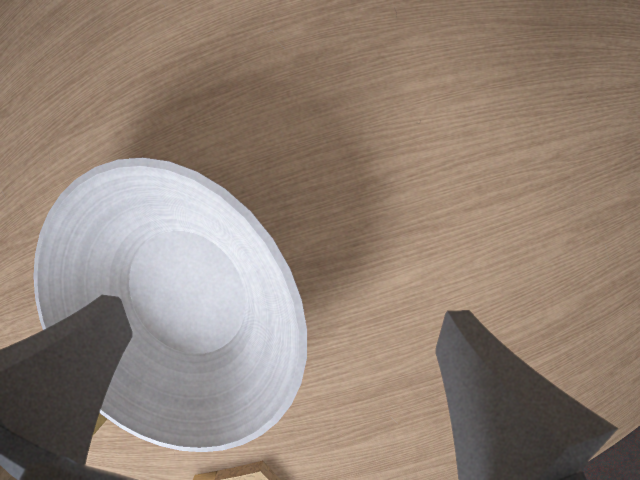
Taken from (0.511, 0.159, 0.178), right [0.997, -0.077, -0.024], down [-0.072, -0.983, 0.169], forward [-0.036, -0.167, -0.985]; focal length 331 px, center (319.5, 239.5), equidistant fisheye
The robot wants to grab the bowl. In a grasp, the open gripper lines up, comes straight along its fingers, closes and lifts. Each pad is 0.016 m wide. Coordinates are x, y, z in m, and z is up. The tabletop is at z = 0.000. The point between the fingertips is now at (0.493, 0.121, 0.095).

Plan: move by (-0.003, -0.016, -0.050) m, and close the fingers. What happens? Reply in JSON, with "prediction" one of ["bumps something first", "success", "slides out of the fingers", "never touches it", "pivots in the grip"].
{"prediction": "pivots in the grip"}

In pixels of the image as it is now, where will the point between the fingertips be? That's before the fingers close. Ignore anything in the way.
(287, 315)

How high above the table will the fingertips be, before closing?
0.046 m

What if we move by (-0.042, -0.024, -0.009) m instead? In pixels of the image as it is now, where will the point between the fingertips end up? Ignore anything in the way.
(172, 380)

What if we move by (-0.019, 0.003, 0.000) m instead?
(207, 321)

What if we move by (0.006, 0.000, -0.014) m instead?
(299, 310)

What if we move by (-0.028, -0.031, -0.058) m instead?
(243, 338)

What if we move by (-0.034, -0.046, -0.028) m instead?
(220, 397)

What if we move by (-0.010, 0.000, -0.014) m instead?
(248, 312)

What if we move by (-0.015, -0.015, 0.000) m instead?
(232, 376)

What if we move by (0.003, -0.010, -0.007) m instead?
(289, 348)
